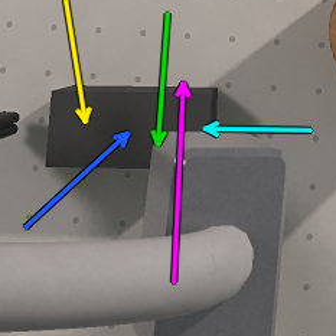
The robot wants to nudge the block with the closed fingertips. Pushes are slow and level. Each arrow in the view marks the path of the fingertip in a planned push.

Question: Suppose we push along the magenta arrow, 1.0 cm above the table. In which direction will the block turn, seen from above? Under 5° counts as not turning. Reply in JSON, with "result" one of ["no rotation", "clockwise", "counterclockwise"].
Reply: {"result": "counterclockwise"}
